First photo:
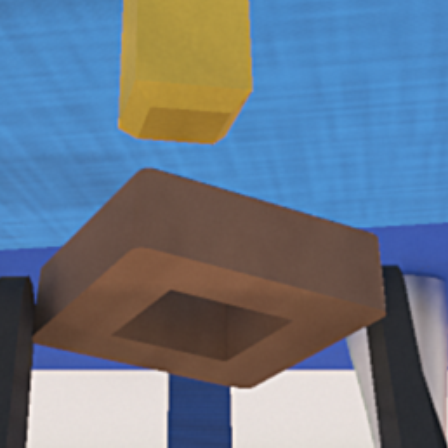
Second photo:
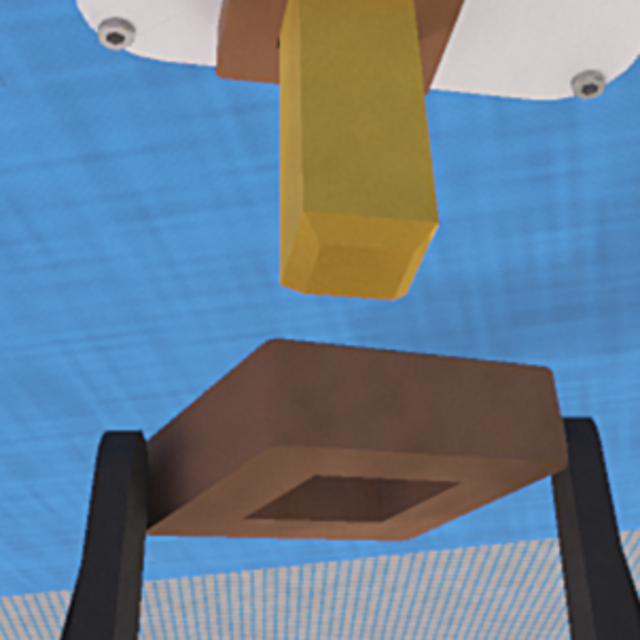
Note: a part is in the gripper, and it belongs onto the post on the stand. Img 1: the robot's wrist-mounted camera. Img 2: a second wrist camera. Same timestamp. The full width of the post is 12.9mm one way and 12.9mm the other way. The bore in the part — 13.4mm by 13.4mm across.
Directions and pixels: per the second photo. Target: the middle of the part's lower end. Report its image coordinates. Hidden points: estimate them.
x=342, y=405
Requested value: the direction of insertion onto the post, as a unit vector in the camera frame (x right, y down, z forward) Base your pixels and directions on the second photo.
[-0.04, -0.72, 0.69]
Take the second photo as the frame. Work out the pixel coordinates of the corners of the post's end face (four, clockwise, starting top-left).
x=321, y=243, x=415, y=251, x=393, y=300, x=303, y=294
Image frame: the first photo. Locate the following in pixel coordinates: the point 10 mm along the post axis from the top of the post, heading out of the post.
x=182, y=214
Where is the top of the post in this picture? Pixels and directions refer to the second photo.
x=358, y=273
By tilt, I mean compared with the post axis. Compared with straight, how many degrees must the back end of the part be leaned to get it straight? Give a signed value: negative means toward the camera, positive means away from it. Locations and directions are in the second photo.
-8°
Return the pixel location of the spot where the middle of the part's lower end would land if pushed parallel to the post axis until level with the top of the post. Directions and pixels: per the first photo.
x=201, y=130
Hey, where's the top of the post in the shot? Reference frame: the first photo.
x=182, y=126
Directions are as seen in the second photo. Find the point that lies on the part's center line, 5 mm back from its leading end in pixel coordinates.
x=347, y=465
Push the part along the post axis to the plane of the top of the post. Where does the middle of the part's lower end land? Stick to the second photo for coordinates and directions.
x=336, y=267
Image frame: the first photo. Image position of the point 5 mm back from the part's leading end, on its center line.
x=201, y=299
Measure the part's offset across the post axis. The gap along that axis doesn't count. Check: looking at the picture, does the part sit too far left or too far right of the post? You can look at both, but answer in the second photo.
Too far left
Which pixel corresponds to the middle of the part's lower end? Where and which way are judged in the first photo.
x=202, y=252
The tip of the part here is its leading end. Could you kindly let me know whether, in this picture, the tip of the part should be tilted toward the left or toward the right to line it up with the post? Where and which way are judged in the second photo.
The tip should be tilted toward the right.
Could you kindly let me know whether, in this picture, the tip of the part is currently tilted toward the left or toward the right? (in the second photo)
The tip is tilted toward the left.
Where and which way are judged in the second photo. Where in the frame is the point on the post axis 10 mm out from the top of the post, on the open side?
x=364, y=370
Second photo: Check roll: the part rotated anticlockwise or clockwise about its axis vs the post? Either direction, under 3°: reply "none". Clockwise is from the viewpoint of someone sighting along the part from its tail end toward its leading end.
Clockwise
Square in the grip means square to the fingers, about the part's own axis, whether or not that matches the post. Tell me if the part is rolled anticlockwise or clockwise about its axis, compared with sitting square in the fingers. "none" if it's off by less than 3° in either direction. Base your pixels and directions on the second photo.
Clockwise
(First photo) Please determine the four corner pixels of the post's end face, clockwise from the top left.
x=150, y=106, x=231, y=113, x=212, y=144, x=137, y=139
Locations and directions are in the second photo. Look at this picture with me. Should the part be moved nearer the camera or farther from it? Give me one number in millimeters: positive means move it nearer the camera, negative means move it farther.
-1.1 mm
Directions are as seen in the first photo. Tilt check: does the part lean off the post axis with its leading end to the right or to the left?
Right
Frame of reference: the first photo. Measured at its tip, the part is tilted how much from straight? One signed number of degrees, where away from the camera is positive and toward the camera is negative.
+8°
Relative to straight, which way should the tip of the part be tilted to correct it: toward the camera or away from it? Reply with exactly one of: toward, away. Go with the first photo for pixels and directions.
toward
